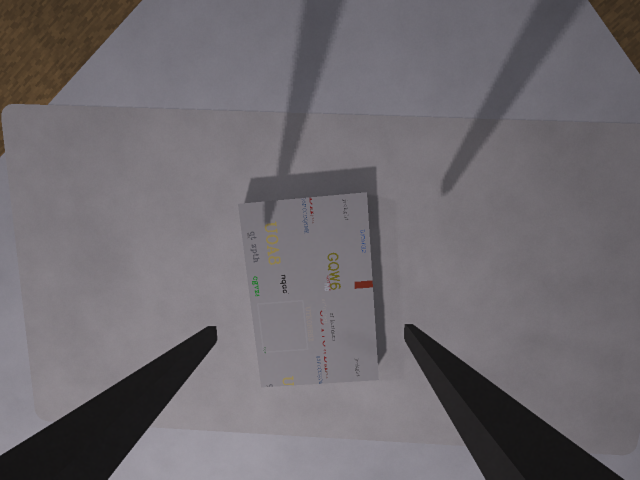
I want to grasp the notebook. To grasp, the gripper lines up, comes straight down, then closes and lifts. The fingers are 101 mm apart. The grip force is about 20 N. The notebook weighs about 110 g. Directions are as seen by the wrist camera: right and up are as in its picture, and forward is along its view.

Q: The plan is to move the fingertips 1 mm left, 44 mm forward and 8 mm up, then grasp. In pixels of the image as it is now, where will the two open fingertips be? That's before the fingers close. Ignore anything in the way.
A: (242, 298) and (381, 296)

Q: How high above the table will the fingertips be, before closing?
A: 5 mm

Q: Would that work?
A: Yes
